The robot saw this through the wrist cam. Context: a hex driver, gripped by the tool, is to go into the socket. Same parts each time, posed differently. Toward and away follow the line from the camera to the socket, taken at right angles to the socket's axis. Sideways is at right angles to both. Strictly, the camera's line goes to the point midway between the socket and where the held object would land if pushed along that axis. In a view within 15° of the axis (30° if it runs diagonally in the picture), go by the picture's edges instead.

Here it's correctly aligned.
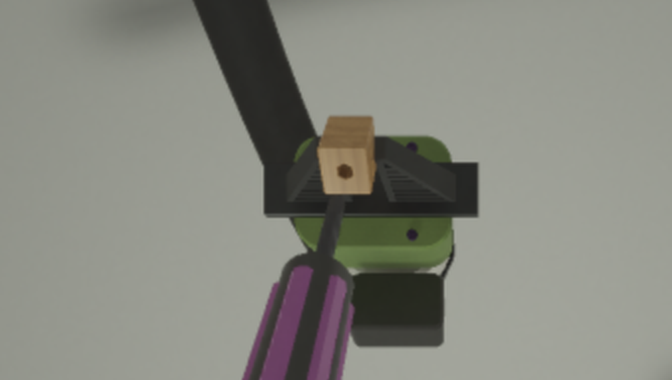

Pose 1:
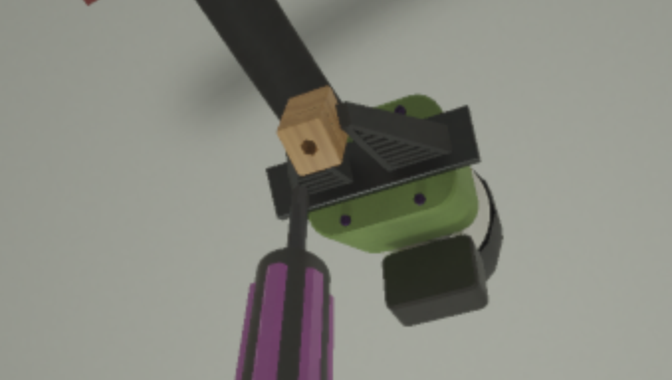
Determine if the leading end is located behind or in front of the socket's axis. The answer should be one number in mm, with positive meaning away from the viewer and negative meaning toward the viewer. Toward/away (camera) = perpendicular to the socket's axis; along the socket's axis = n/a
2

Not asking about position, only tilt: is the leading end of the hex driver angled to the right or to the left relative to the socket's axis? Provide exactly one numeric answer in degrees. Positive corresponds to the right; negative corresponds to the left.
-6

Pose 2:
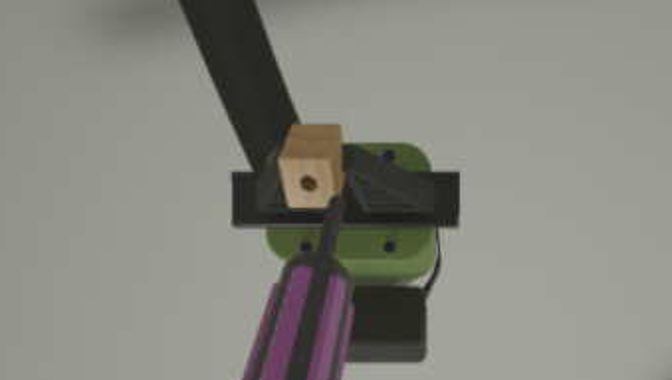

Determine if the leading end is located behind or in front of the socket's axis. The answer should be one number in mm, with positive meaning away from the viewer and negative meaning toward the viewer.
1

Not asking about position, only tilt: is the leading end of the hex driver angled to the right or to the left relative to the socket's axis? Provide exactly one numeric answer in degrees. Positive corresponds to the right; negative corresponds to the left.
0

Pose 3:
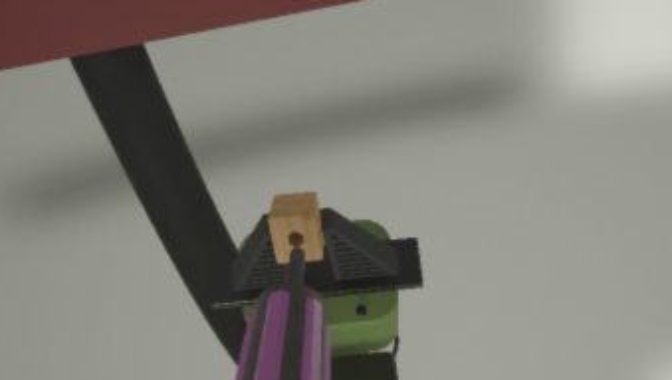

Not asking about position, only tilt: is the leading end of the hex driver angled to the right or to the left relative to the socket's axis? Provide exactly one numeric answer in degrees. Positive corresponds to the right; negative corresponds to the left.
0

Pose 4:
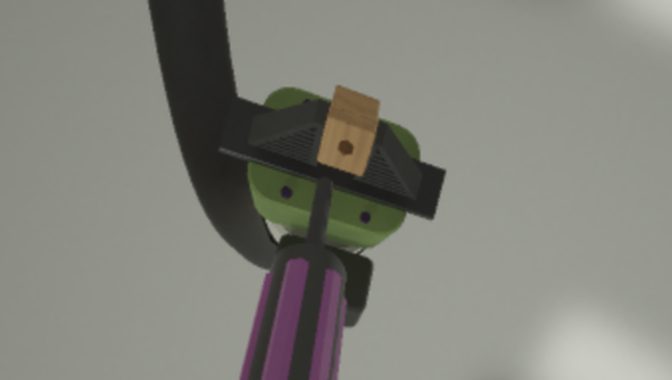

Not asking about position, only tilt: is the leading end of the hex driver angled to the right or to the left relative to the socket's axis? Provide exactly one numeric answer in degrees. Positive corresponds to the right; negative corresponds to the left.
-2

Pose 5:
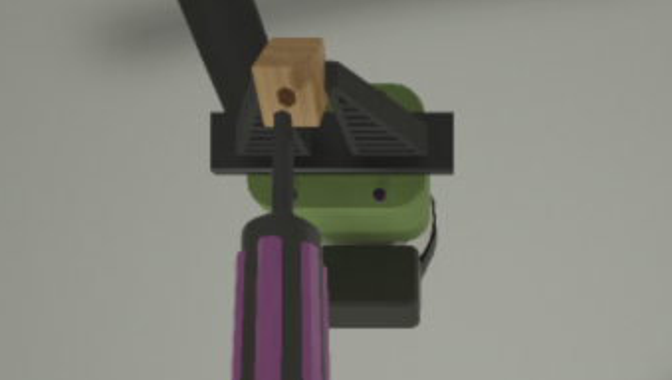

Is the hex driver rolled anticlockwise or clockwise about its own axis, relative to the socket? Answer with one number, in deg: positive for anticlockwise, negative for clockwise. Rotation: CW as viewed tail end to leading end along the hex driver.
-3

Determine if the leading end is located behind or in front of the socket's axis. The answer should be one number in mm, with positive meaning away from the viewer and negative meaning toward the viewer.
1

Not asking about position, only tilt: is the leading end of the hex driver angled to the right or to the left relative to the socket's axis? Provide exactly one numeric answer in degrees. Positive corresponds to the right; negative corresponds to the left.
-17

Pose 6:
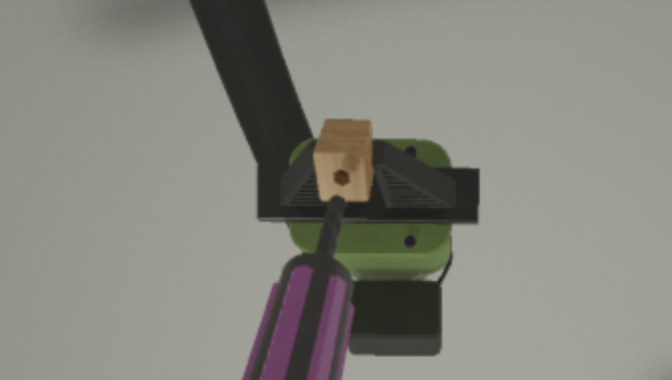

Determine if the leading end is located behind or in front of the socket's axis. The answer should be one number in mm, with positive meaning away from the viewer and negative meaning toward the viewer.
3

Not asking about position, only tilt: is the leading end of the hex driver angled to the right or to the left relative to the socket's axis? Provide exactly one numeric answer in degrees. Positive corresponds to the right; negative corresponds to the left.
0

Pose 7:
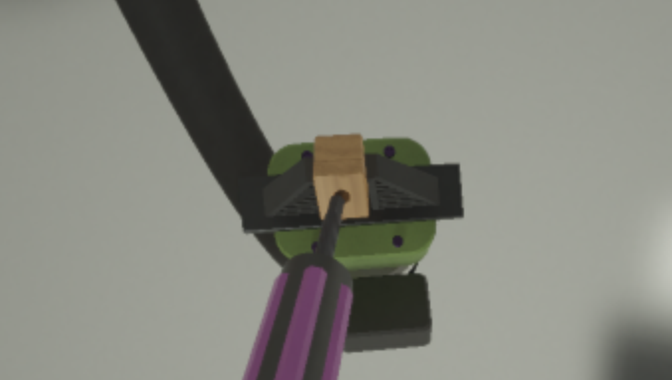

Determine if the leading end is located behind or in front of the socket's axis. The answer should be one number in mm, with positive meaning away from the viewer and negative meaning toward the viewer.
-3

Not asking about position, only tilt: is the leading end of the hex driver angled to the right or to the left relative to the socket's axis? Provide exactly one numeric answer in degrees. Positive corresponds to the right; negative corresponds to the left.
8
